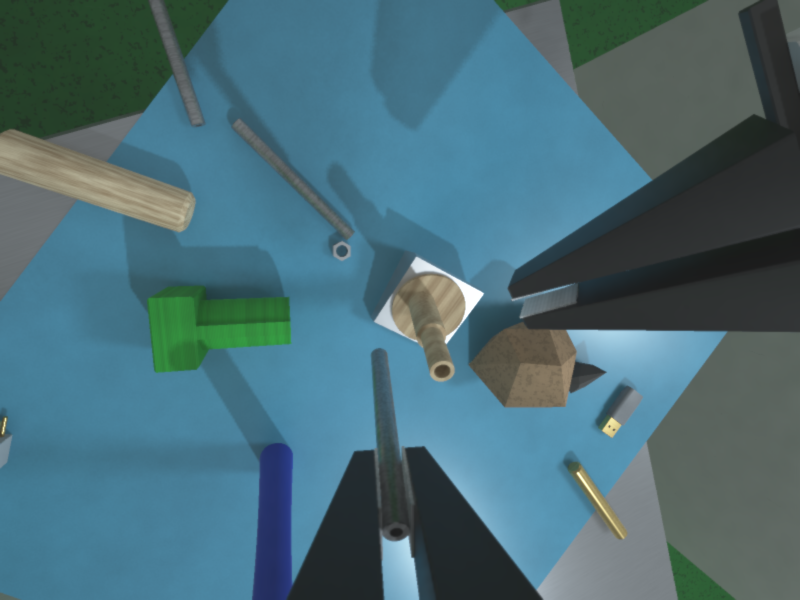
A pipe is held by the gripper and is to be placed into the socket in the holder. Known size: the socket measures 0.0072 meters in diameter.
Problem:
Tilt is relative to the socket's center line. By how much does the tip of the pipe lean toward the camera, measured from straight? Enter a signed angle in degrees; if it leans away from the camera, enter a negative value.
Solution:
-2°
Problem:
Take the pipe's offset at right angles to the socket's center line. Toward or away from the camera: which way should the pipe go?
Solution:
Away from the camera
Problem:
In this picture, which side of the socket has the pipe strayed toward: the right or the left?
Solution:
It has strayed toward the left.
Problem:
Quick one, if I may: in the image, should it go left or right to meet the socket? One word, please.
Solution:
right
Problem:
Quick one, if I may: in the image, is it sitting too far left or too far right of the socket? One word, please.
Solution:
left
